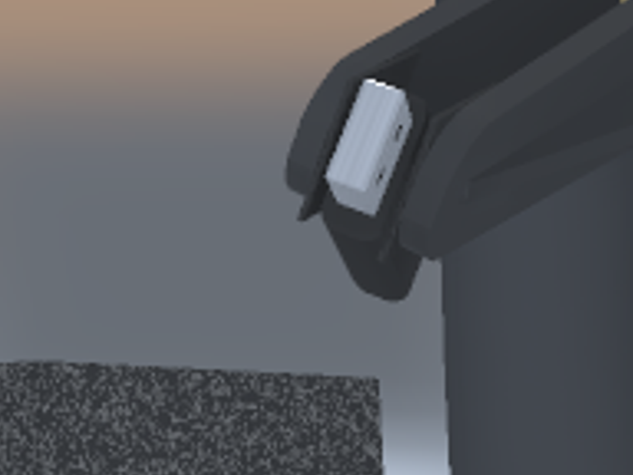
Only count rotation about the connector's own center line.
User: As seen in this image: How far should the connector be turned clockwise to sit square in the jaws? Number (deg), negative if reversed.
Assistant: 7
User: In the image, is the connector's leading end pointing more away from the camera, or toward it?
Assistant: Toward
